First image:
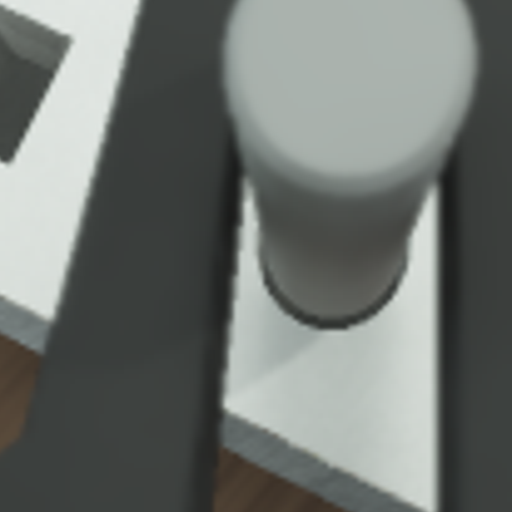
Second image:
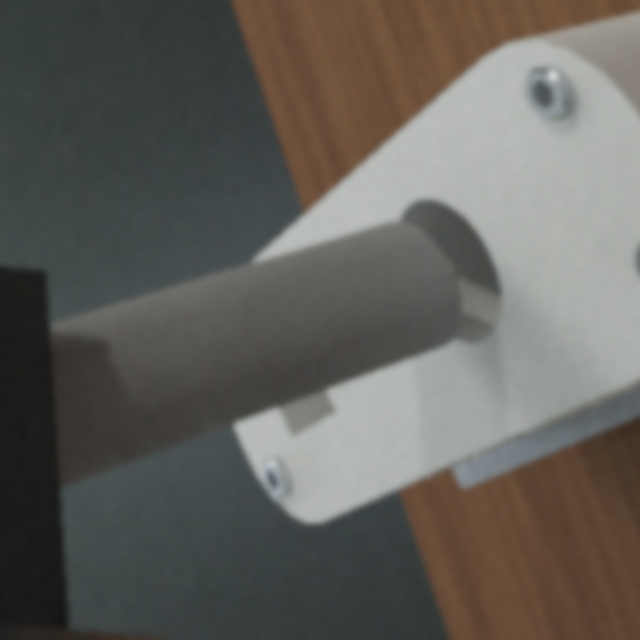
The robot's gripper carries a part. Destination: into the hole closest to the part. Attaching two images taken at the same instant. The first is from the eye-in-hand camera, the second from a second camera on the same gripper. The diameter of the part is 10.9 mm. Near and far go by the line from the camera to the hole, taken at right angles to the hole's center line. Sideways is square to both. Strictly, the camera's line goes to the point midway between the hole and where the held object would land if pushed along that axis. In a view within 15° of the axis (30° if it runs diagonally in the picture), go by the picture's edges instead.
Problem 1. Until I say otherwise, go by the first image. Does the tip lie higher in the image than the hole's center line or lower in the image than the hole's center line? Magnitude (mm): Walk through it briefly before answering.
Tip at (334, 237), hole at (334, 239)
Gap along the axis ≈ 3.4 mm
Pushed straight in, it lands at (333, 243)
Its miss has a component of 3.7 px down in the image
Scale that way ≈ 14.21 px/mm
Offset = 3.7 / 14.21 = 0.3 mm
=> 0.3 mm lower

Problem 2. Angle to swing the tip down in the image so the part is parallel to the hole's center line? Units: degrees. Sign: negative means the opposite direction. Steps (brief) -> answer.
Tip at (334, 237)
50 mm back along its center line: (343, 127)
If it were straight, that would be at (337, 119)
The difference has a component of 7.4 px down in the image
At about 20.69 px/mm, that's 7.4 / 20.69 = 0.4 mm
Its back end leans asin(0.4 / 50) = 0° that way
=> 0

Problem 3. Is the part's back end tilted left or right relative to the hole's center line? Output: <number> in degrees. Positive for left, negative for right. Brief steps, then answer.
Tip at (334, 237)
50 mm back along its center line: (343, 127)
If it were straight, that would be at (337, 119)
The difference has a component of 7.0 px right
At about 18.94 px/mm, that's 7.0 / 18.94 = 0.4 mm
Its back end leans asin(0.4 / 50) = 0° that way
=> 0

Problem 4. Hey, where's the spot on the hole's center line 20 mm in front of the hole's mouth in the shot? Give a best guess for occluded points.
(334, 204)

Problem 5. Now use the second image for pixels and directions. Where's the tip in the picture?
(418, 281)

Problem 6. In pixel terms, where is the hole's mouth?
(446, 269)

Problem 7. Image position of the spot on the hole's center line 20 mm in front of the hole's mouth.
(263, 330)

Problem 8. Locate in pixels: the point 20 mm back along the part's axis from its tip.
(231, 344)

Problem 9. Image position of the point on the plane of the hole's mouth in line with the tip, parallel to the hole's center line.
(448, 271)

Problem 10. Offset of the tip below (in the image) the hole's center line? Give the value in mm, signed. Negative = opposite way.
0.2
